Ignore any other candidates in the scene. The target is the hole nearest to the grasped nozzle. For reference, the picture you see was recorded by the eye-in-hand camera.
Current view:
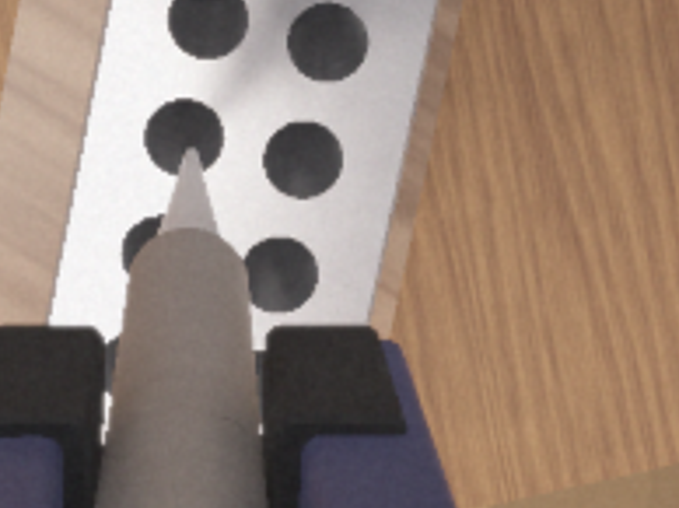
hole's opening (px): [184, 137]
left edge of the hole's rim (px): [143, 136]
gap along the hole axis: 8 mm
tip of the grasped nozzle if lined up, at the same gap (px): [183, 156]
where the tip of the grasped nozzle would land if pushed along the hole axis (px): [192, 136]

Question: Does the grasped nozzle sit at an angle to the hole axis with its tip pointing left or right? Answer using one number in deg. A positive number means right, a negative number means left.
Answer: 0.0

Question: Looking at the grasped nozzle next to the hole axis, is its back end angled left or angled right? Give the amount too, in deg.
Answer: 0.0°

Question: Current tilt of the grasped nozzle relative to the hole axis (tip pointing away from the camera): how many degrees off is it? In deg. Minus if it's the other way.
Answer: -0.1

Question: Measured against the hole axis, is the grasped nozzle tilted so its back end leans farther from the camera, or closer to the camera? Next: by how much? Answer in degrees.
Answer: 0.1° farther
